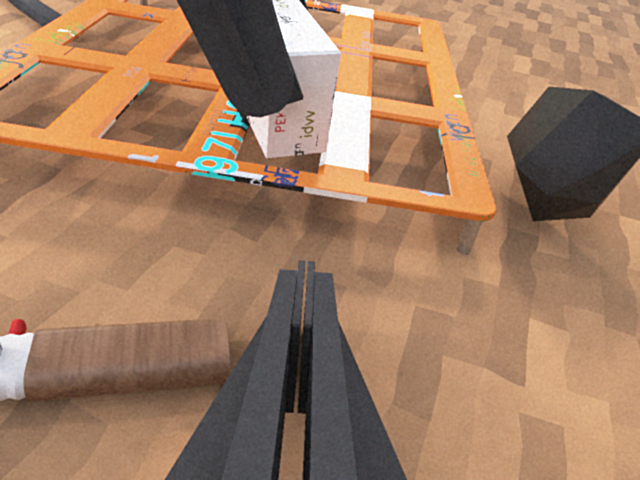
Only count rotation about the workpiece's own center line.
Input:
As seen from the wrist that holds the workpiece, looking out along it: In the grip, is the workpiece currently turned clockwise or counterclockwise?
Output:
counterclockwise
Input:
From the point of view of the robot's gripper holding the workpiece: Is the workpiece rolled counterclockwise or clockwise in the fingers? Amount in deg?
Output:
counterclockwise, 25.7°
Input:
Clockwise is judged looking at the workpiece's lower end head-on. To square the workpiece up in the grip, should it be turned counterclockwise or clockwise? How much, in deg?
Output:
counterclockwise, 25.7°
